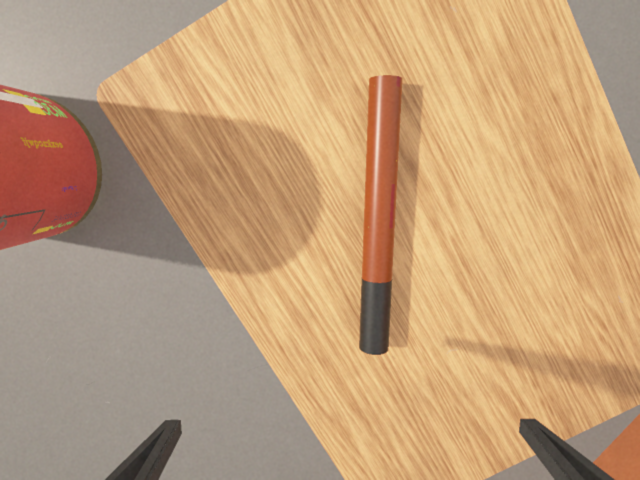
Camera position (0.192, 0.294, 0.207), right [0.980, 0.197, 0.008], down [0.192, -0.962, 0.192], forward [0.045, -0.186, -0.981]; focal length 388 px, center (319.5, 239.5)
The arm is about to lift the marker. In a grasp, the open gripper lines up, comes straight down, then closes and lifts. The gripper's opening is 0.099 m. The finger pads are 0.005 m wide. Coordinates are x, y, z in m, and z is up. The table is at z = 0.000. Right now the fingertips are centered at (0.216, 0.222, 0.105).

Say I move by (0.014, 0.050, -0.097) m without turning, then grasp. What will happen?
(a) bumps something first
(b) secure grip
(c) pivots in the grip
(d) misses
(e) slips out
b
